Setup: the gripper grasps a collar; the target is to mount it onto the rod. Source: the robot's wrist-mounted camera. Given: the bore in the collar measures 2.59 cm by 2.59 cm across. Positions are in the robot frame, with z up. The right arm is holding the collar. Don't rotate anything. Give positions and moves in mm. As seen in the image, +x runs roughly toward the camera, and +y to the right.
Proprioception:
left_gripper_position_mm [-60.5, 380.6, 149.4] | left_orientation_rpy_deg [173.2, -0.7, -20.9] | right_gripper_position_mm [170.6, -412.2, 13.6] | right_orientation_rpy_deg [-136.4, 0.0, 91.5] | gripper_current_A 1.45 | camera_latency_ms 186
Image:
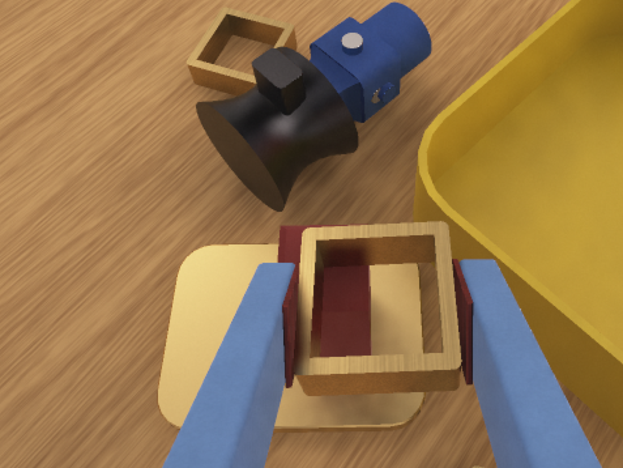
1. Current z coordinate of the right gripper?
13.6 mm
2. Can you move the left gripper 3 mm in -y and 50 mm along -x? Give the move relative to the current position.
[-50.0, -3.0, 0.0]
